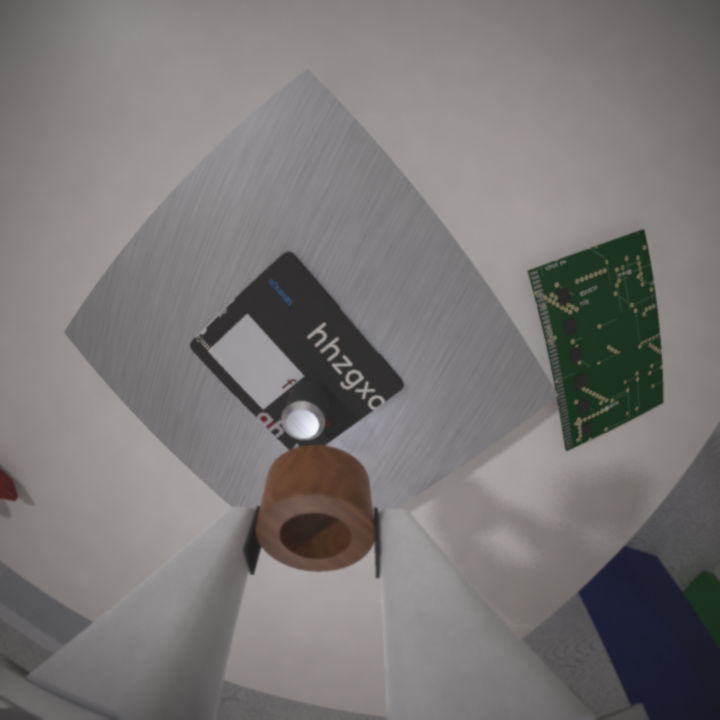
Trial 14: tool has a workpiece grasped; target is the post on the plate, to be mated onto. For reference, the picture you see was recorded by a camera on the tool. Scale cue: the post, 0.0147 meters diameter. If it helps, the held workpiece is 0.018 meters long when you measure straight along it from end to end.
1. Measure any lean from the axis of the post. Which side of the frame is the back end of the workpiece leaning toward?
Right

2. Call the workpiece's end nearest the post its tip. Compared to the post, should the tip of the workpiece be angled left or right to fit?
Right.

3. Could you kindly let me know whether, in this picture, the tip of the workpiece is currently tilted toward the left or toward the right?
The tip is tilted toward the left.

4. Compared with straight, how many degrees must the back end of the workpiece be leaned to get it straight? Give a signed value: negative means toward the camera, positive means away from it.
-3°

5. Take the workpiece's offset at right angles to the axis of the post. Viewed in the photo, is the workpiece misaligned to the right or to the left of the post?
Right

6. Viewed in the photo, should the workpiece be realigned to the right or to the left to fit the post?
Left

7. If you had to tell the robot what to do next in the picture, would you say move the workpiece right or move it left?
I'd say move it left.
